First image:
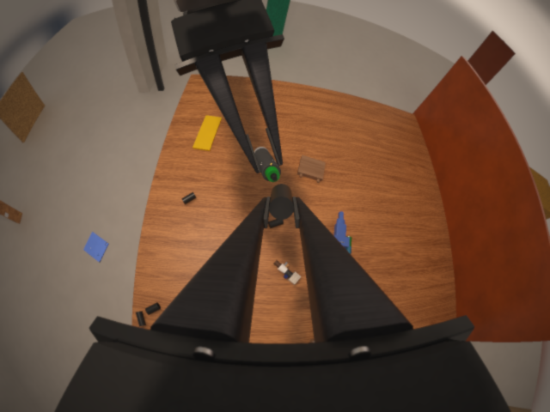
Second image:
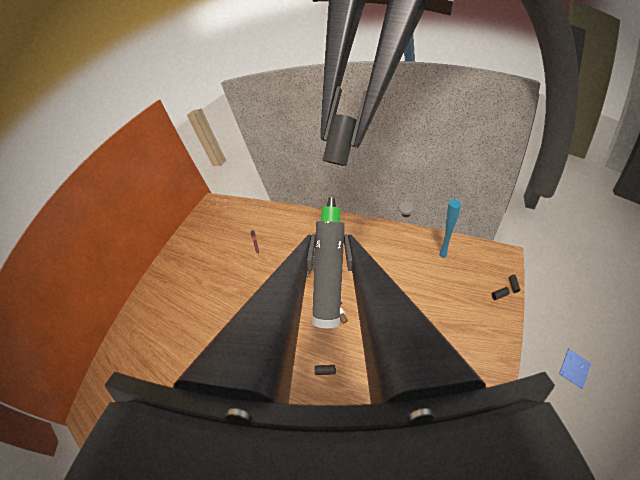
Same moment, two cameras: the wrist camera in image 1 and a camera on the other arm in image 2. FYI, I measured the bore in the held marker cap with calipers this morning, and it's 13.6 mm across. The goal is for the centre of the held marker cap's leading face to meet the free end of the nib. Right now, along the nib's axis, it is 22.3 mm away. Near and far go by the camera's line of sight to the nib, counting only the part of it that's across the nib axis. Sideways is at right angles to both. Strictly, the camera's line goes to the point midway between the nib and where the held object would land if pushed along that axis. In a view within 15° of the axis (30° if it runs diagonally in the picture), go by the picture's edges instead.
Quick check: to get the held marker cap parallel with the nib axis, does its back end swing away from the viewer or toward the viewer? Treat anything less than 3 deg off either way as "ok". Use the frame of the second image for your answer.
away

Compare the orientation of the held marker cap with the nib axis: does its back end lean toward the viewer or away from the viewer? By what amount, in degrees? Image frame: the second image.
toward, 11 deg

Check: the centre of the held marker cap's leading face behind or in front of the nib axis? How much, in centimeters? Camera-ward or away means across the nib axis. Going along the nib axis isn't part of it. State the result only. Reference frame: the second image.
behind, 0.33 cm

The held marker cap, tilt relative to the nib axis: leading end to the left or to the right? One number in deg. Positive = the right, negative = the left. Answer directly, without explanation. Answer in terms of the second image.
-11

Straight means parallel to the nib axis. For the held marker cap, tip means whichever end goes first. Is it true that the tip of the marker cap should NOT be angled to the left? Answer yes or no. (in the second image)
yes
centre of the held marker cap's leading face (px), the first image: [281, 193]
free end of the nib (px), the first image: [275, 178]
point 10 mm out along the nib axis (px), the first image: [277, 183]
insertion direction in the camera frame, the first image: [-0.24, -0.48, 0.84]
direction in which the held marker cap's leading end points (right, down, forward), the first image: [-0.01, -0.38, 0.93]
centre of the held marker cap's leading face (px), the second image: [334, 163]
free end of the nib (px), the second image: [331, 197]
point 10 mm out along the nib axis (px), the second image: [332, 181]
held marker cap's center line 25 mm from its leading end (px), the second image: [343, 125]
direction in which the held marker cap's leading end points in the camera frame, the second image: [-0.23, 0.94, 0.24]
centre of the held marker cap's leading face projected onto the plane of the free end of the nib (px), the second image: [332, 198]
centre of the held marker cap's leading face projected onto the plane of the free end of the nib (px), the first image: [275, 182]

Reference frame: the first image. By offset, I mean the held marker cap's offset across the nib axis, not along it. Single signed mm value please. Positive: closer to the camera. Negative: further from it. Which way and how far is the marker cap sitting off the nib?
-3.2

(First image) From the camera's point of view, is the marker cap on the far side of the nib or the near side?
The far side

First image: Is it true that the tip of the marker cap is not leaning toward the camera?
Yes

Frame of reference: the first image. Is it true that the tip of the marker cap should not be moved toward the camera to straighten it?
No
